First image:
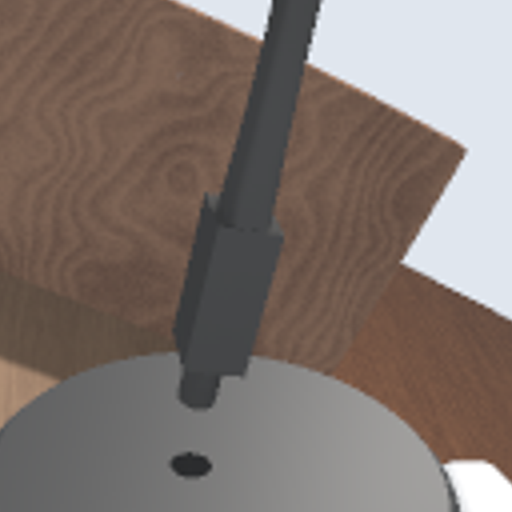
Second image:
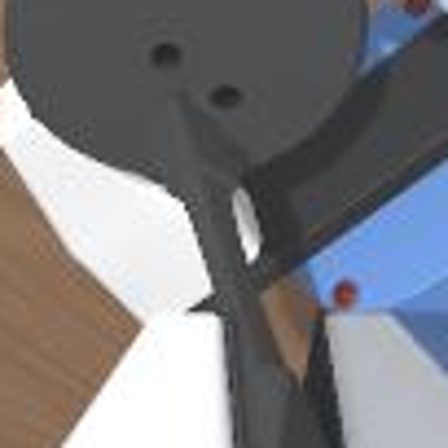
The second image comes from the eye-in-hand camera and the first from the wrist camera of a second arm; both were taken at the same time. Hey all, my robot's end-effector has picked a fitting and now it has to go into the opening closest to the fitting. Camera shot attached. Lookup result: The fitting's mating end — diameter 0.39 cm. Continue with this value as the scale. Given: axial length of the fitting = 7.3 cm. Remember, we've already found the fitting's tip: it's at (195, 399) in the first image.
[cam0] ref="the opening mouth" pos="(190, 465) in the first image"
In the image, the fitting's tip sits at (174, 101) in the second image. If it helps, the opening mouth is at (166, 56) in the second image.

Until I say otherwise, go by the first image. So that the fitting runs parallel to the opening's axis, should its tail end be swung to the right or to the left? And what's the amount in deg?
left, 8.9 degrees
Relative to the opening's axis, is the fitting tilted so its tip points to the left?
yes
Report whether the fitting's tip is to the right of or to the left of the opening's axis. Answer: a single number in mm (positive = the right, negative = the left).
0
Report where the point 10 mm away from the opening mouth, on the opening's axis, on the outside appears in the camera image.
(197, 385)
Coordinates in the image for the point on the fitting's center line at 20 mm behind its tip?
(242, 219)
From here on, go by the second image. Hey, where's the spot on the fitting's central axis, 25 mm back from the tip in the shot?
(209, 209)
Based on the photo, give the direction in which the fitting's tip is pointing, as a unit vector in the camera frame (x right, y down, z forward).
[-0.11, -0.67, 0.73]
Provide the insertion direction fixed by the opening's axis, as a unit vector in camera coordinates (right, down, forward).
[0.00, -0.75, 0.67]
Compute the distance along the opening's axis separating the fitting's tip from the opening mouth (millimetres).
9 mm
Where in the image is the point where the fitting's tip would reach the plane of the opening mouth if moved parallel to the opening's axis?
(171, 62)
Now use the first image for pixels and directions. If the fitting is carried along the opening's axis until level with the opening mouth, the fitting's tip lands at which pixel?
(189, 472)
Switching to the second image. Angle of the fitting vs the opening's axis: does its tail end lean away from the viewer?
no
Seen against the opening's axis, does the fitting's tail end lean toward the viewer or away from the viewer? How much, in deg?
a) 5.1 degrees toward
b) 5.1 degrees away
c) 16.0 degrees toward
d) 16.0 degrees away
a
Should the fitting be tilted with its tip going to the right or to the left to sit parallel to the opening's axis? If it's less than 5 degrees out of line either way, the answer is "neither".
right
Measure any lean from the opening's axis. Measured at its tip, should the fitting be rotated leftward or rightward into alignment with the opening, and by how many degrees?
Rightward, 7.2°
